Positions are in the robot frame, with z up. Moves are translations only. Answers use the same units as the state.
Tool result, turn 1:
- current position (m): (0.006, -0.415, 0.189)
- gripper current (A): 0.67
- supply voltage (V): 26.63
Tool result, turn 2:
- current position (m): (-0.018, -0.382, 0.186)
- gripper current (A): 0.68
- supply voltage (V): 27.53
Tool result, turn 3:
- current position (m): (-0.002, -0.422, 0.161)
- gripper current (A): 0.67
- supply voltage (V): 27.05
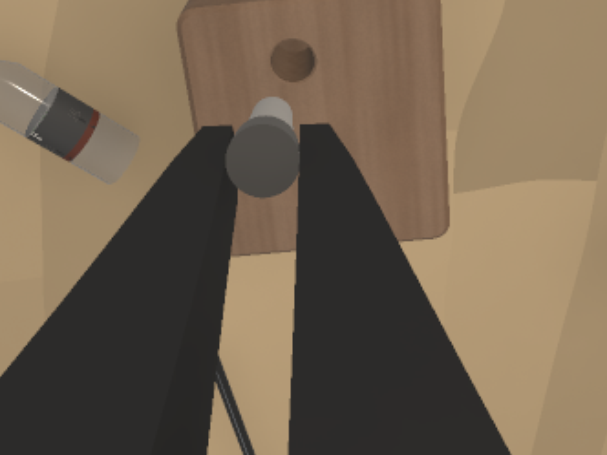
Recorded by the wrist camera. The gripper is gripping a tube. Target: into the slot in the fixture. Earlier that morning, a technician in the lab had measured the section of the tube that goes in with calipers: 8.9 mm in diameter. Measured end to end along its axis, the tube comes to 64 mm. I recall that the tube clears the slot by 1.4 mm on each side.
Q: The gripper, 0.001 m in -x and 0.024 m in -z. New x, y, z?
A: (-0.003, -0.422, 0.137)

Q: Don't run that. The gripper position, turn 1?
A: (0.006, -0.415, 0.189)
